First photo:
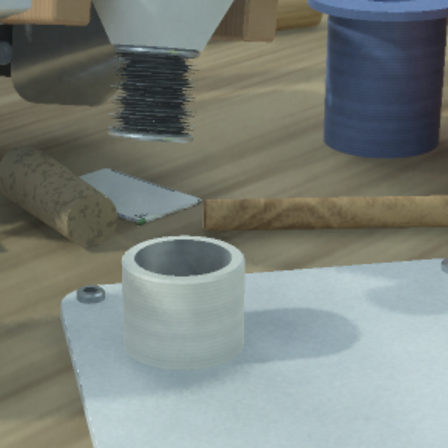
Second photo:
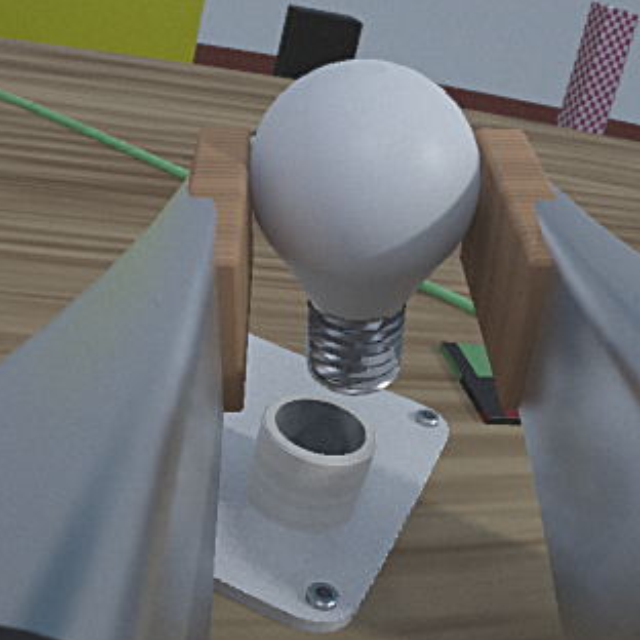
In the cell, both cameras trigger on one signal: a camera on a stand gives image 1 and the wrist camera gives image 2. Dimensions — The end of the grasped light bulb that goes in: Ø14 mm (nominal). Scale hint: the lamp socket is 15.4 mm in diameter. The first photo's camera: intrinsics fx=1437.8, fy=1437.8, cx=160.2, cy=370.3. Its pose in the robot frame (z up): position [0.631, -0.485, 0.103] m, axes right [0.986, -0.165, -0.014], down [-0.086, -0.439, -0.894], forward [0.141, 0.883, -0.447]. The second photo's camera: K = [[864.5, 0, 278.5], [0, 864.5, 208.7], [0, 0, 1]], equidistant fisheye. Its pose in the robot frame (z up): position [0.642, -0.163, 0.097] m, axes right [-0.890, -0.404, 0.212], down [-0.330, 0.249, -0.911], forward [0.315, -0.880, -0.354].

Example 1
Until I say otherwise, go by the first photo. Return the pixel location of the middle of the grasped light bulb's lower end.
(150, 139)

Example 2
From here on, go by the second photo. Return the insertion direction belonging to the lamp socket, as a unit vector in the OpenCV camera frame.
[-0.21, 0.91, 0.35]

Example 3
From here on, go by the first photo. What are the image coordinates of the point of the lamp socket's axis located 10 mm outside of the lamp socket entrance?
(182, 197)

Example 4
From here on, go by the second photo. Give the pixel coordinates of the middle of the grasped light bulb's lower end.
(352, 365)

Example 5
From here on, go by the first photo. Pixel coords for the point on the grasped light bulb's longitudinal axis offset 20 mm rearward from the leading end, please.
(159, 7)

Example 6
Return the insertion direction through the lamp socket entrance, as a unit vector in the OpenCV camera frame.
[0.01, 0.89, 0.45]

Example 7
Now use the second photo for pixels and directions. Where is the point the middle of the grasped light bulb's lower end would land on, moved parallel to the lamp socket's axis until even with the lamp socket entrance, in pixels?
(324, 457)

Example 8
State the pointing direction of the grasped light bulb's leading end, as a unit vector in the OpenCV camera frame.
[0.00, 0.86, 0.51]

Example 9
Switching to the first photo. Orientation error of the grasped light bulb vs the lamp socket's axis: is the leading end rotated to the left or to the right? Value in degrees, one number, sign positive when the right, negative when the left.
-5

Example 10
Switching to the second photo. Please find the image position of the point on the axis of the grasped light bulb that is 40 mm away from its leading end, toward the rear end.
(367, 113)

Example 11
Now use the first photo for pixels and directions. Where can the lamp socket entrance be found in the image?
(183, 257)

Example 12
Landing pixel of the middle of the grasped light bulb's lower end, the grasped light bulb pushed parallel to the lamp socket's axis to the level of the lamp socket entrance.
(152, 241)

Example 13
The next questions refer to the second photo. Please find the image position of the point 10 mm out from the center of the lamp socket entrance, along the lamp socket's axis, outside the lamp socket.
(335, 375)

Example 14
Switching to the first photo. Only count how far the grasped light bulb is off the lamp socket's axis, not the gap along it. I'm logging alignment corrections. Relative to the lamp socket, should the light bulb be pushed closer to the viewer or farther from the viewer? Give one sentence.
It should be pushed closer to the viewer.

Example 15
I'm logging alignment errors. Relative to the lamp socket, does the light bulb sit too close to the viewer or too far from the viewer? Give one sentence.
It sits too far from the viewer.

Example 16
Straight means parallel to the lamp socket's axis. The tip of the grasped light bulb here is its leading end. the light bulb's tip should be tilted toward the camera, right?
no

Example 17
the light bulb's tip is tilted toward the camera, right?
yes

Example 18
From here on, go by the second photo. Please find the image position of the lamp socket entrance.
(321, 426)
